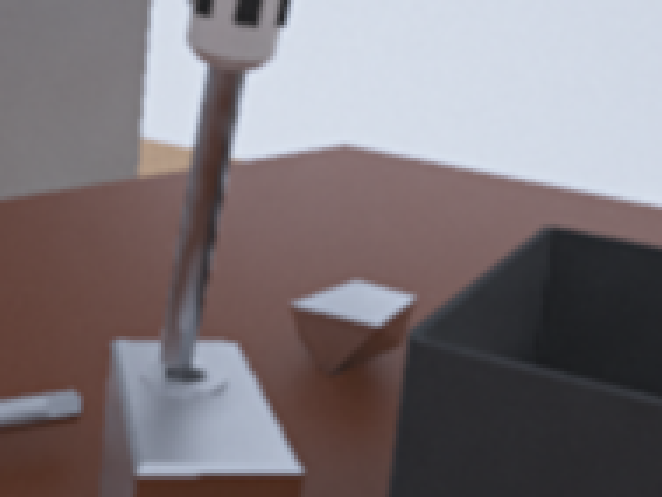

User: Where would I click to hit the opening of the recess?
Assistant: (185, 373)
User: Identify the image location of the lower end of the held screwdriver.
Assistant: (175, 360)
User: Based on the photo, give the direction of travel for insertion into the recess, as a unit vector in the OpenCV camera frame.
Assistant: [-0.10, 0.98, 0.17]
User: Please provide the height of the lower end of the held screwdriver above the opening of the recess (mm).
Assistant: 1
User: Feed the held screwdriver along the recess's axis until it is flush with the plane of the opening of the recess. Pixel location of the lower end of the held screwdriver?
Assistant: (175, 365)
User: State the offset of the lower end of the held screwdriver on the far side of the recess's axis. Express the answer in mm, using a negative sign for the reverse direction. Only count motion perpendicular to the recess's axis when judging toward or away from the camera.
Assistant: 5
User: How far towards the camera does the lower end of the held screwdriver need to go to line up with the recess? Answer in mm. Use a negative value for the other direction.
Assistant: 5
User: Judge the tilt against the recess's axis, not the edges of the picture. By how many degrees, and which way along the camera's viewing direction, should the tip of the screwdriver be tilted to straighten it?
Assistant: 8° toward the camera
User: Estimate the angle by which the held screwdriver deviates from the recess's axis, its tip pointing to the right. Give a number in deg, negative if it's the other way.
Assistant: -4
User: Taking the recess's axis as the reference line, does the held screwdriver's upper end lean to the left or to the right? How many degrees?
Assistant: 4° right
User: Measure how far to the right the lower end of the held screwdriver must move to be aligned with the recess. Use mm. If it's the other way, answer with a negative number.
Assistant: 2
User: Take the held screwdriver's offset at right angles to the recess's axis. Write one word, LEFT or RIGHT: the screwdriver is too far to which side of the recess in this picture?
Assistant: LEFT
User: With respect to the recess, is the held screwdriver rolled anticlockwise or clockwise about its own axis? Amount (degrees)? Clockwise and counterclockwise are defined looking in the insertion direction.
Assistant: Unclear from this view: somewhere between 25° clockwise and 19° anticlockwise. A closer look or another angle would help.
